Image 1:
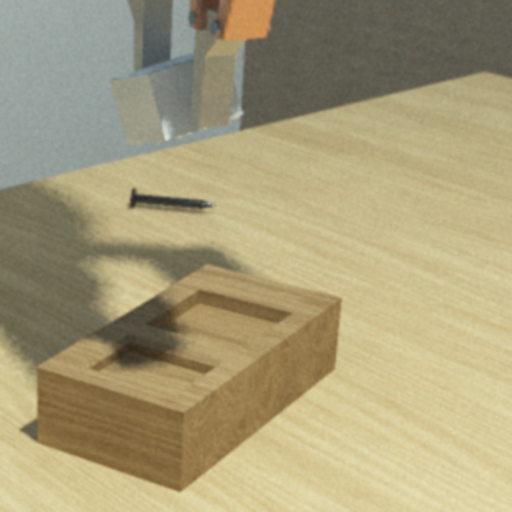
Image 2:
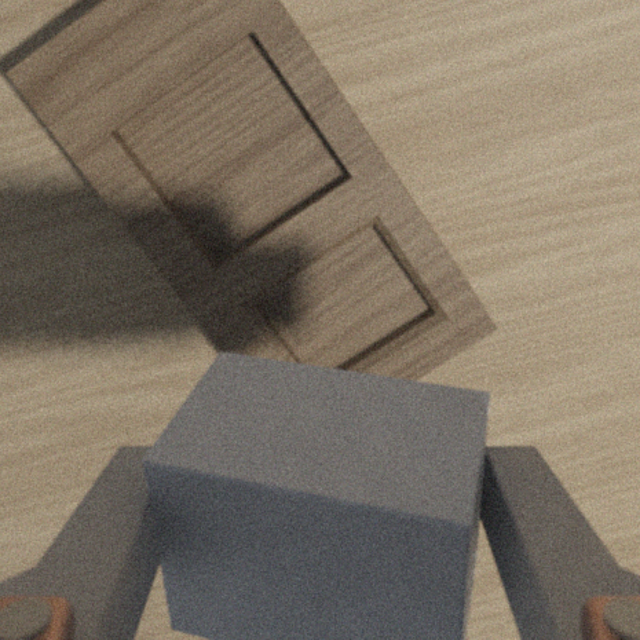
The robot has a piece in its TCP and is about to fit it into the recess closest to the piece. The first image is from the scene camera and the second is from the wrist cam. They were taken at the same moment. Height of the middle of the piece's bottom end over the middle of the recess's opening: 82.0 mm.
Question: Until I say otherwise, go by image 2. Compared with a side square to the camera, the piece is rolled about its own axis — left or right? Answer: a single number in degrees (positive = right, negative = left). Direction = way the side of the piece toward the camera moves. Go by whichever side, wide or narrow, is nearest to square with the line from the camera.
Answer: -16
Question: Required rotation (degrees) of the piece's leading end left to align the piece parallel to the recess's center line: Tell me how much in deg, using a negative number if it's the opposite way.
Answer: 18
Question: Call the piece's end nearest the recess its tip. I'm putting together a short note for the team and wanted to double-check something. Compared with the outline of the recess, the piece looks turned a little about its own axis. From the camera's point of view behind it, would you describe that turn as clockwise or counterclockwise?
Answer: Clockwise
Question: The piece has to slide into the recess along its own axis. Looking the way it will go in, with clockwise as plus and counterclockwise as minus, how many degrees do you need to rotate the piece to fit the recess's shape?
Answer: -34°
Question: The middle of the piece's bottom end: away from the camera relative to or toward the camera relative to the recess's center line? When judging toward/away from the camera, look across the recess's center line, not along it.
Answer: toward
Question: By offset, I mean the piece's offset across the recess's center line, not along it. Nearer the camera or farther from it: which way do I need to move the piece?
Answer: Farther from it.
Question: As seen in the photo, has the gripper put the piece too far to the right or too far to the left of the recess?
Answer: It has put it too far to the left.
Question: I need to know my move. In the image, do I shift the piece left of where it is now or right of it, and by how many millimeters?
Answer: Right of it, 1.2 mm
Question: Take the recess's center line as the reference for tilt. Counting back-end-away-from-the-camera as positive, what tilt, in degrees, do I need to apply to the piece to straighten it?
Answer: -10 degrees
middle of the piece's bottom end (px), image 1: [183, 129]
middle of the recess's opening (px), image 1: [151, 363]
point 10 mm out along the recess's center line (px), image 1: [152, 337]
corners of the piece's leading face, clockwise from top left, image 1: [127, 143], [199, 118], [243, 115], [166, 142]
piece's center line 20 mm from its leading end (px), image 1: [167, 69]
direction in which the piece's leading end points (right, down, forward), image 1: [0.30, 0.92, 0.26]
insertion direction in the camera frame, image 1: [0.02, 0.88, 0.48]
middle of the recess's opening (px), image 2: [344, 311]
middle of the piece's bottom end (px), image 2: [350, 451]
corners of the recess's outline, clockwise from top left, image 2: [252, 306], [375, 225], [437, 316], [316, 392]
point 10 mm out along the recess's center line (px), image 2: [346, 326]
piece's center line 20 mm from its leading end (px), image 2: [306, 572]
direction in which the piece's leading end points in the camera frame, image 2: [0.28, -0.41, 0.87]
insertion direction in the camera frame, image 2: [-0.01, -0.24, 0.97]
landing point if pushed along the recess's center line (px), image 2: [336, 272]
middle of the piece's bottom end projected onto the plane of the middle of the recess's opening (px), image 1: [175, 356]
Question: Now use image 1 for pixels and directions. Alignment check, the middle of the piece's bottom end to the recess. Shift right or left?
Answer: left
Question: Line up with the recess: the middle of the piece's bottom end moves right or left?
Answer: left
